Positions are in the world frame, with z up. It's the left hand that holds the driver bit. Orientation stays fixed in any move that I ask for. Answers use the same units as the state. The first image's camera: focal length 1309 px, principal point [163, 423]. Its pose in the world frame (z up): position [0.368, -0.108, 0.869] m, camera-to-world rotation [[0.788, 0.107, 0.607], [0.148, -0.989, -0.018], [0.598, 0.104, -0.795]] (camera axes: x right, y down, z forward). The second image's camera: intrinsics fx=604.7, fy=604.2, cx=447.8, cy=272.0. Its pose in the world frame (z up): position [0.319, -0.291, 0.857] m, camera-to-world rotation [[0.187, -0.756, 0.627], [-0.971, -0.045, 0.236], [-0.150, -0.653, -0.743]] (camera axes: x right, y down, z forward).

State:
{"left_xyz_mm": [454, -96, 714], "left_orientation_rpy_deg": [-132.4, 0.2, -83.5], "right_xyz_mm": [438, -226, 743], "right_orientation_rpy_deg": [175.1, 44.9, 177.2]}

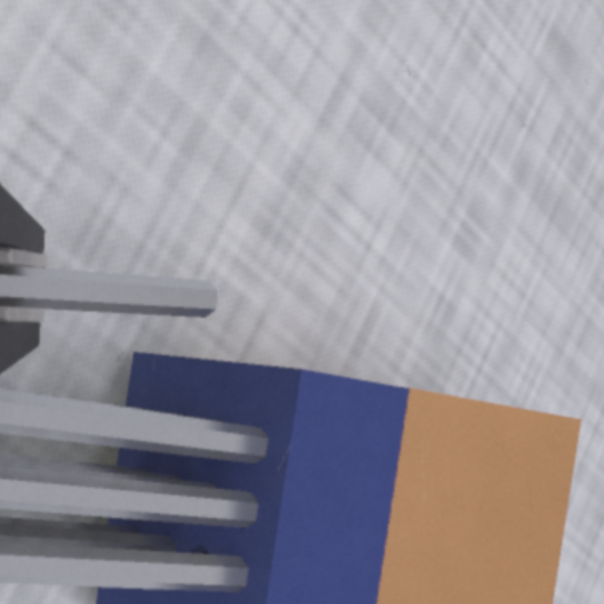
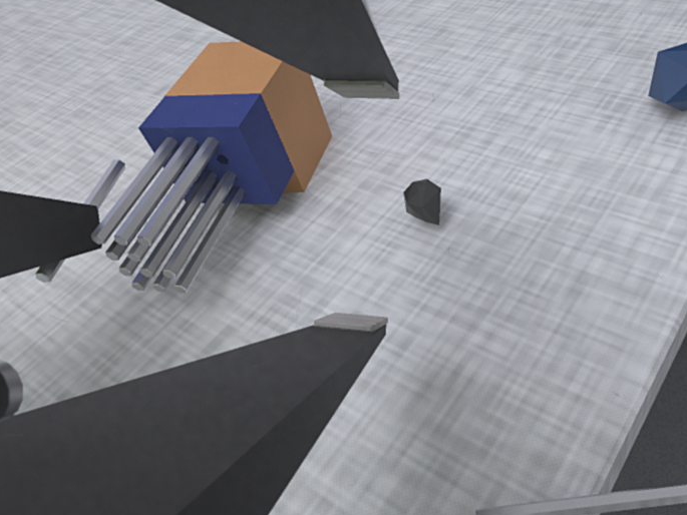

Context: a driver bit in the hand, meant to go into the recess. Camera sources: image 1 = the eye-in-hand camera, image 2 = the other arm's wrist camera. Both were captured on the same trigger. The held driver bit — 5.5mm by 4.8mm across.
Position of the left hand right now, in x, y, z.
[454, -96, 714]
